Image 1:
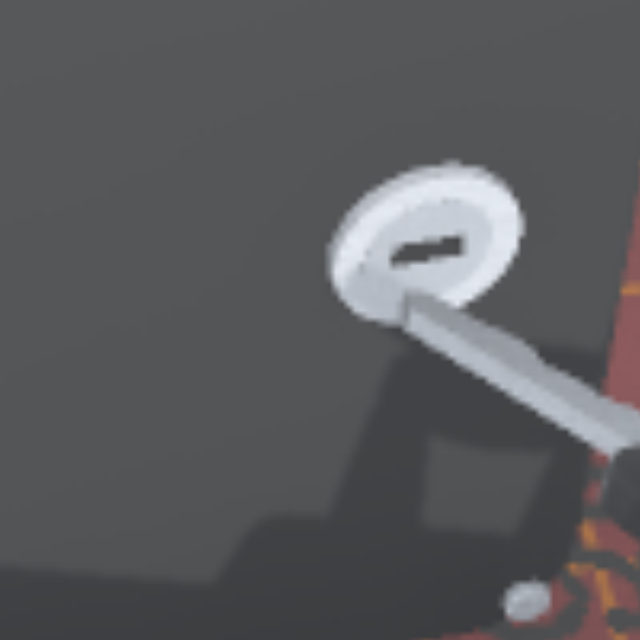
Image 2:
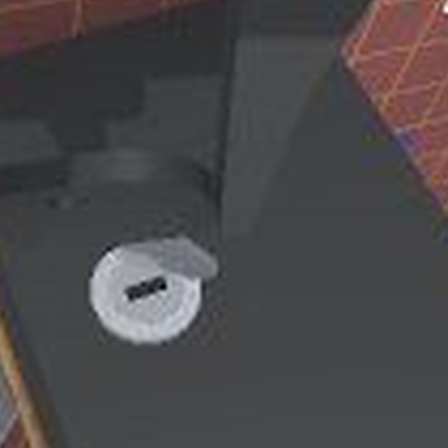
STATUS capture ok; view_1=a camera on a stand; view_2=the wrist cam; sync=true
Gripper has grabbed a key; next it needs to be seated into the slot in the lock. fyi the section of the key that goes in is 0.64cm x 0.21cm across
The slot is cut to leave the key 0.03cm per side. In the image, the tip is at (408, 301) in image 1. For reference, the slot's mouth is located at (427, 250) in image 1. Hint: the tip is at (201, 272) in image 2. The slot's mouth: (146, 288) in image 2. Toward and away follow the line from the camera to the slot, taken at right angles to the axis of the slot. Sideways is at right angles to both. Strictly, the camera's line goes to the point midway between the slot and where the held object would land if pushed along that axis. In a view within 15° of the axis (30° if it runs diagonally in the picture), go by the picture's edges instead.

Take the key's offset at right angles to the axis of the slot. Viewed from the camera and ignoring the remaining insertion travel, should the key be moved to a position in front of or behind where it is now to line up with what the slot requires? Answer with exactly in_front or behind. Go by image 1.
behind
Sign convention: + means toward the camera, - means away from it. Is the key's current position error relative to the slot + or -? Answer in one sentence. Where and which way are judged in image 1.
The error is +.
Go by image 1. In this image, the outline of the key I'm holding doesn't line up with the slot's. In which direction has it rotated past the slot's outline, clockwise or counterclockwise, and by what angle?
Clockwise, 22°.
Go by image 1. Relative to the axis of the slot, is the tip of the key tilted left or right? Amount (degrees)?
left, 26°
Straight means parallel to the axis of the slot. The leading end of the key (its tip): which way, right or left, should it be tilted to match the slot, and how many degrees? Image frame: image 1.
Right, 26°
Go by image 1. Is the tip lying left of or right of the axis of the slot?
left
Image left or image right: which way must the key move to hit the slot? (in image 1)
Image right
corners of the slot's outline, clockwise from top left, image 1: (393, 246), (465, 233), (462, 254), (390, 267)
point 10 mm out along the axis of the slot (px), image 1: (464, 325)
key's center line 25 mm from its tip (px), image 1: (614, 427)
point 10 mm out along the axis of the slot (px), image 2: (147, 258)
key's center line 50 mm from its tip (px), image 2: (74, 192)
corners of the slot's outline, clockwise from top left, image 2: (123, 289), (162, 275), (168, 288), (129, 302)
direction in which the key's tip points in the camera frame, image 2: [0.31, 0.26, 0.92]
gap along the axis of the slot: 11.5 mm
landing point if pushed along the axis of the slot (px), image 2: (196, 306)
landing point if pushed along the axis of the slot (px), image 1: (367, 215)
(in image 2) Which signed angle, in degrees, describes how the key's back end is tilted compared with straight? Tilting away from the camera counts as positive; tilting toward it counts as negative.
-20°
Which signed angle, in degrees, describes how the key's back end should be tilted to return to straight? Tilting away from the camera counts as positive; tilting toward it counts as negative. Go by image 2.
+20°
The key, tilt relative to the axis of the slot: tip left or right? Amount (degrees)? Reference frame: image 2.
right, 18°
